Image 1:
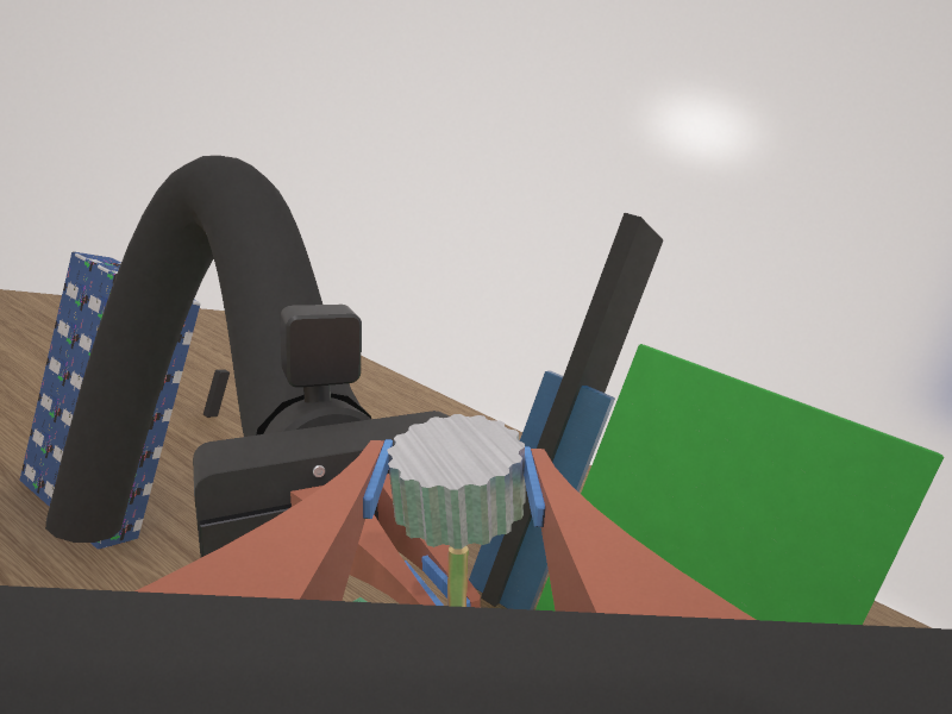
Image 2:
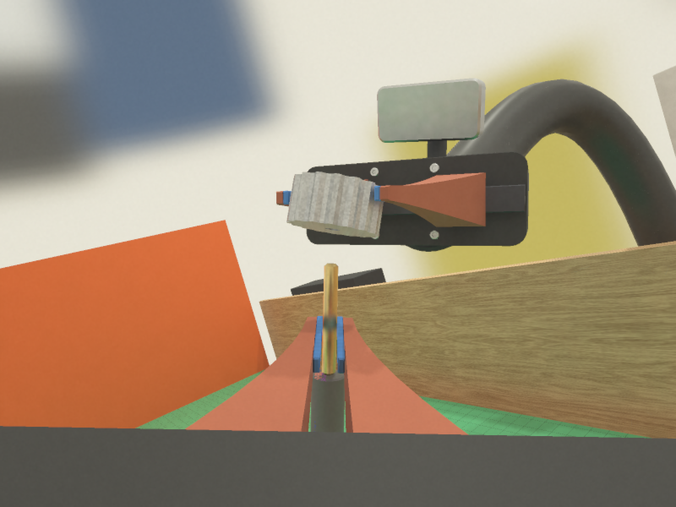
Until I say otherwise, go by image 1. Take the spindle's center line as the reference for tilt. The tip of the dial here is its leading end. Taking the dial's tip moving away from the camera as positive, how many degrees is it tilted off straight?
8°
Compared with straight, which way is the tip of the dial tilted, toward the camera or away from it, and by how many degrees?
Away from the camera, 8°
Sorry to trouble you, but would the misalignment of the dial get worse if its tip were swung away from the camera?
Yes
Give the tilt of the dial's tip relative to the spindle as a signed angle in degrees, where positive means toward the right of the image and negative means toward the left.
+4°
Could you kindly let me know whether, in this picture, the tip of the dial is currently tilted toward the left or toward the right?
The tip is tilted toward the right.
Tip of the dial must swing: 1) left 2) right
1
